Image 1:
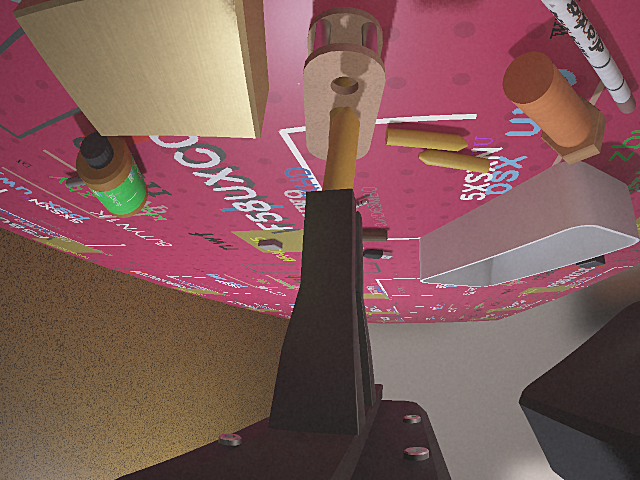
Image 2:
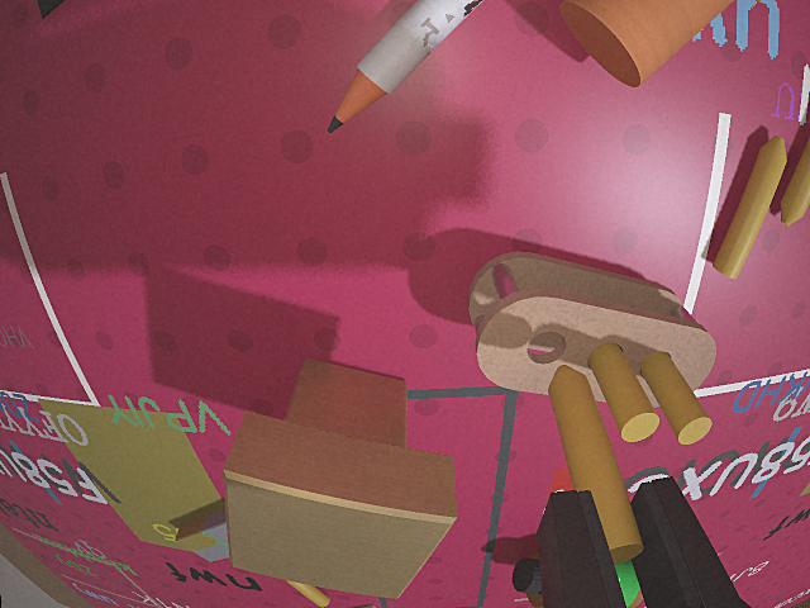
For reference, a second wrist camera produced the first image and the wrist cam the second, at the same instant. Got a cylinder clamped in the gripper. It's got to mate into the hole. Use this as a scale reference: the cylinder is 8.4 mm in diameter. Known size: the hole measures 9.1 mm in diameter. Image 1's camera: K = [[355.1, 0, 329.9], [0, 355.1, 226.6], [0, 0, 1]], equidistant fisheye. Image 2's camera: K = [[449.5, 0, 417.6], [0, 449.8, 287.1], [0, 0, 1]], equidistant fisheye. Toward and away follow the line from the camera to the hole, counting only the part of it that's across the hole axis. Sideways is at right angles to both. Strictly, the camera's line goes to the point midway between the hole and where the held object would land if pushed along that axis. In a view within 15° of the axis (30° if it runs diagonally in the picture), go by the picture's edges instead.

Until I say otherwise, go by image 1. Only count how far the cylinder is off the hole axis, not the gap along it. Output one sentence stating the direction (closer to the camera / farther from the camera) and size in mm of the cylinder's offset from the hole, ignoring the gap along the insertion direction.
The cylinder is 1 mm farther from the camera.
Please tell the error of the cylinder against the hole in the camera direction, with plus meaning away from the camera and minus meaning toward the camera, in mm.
+1 mm
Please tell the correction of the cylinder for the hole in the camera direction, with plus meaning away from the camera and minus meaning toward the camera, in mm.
-1 mm
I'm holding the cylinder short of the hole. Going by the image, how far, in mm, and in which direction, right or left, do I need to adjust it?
1 mm, left
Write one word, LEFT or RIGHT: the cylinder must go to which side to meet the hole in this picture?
LEFT
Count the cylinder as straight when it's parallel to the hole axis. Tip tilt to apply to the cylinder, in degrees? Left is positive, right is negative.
+4.7°
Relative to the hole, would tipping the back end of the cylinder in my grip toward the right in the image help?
Yes
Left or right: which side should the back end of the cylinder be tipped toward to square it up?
Right
